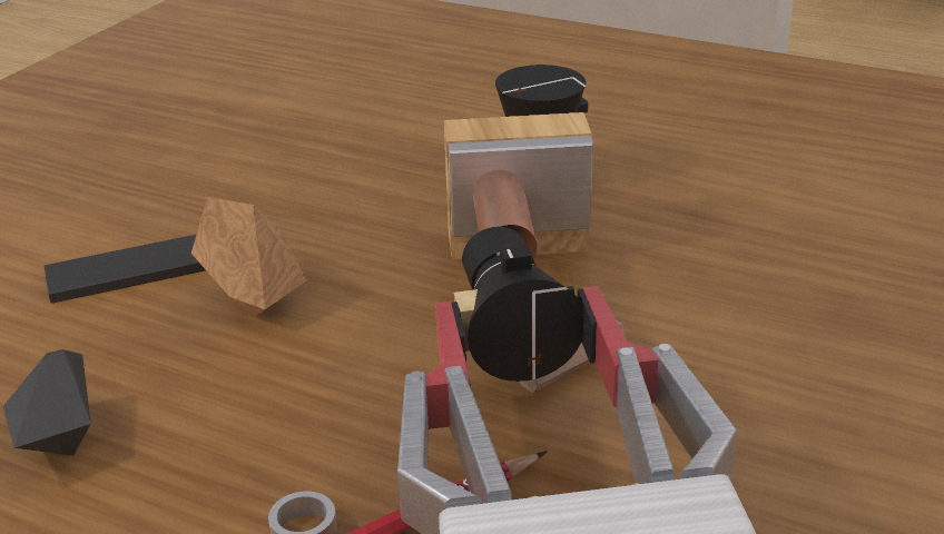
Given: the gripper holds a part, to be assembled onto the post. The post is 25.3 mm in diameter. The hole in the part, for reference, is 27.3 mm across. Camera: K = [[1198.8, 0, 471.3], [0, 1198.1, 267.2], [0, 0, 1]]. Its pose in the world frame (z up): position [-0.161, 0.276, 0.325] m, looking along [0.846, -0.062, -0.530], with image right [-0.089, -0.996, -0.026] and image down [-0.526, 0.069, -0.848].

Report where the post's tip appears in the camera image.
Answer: (509, 248)
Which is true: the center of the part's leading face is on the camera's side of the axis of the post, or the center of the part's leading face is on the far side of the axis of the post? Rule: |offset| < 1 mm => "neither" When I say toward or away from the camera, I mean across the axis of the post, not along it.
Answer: neither
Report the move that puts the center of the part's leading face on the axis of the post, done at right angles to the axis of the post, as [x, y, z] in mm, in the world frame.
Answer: [-0.1, -7.1, 1.4]
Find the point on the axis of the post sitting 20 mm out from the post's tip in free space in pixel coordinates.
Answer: (514, 272)
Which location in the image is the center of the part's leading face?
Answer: (494, 255)
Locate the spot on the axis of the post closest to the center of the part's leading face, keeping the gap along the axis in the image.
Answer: (510, 251)
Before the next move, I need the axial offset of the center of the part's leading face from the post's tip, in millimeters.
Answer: 3 mm
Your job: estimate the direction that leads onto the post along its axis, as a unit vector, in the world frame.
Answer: [1.00, -0.01, 0.00]
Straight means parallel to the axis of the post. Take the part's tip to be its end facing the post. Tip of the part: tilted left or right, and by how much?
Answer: Left by 7°
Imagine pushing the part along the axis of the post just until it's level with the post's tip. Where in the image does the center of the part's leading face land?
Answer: (493, 252)
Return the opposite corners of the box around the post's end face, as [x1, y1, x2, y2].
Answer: [482, 224, 536, 272]
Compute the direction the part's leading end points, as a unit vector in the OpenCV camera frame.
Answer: [-0.20, -0.50, 0.84]
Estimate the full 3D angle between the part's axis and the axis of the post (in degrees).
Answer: 7 degrees
